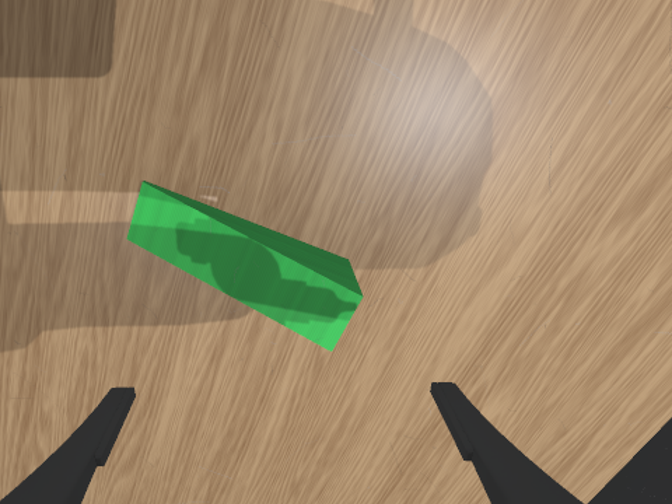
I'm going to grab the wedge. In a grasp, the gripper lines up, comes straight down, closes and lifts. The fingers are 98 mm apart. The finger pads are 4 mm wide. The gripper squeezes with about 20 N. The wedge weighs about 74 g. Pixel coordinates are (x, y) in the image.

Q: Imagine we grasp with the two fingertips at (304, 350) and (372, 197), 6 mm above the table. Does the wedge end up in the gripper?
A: Yes.
